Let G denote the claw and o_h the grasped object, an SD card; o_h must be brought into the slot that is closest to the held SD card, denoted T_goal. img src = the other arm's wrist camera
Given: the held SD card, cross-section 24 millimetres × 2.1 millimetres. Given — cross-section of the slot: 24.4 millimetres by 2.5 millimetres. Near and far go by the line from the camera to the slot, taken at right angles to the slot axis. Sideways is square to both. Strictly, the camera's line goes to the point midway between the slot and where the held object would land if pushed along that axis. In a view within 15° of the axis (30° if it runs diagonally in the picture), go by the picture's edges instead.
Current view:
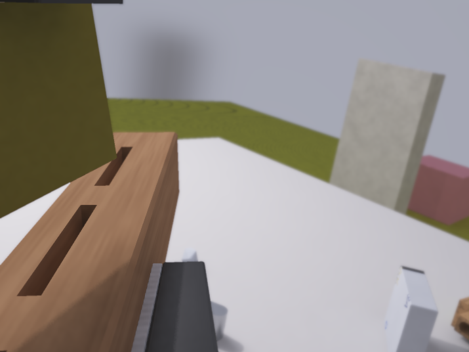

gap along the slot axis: 8 mm
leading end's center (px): (50, 189)
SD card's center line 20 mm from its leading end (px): (11, 8)
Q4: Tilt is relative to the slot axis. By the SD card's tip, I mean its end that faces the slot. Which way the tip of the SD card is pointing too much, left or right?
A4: It points too much to the right.
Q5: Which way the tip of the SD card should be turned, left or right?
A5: It should be turned to the left.
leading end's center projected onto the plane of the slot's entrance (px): (58, 251)
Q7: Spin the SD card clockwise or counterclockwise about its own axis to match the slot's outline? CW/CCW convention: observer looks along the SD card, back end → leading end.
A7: counterclockwise
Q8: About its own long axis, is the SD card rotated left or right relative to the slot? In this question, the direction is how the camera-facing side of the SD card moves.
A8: left
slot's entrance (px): (64, 241)
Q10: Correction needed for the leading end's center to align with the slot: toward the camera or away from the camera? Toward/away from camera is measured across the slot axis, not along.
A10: away
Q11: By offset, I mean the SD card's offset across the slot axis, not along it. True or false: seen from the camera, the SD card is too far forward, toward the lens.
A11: True
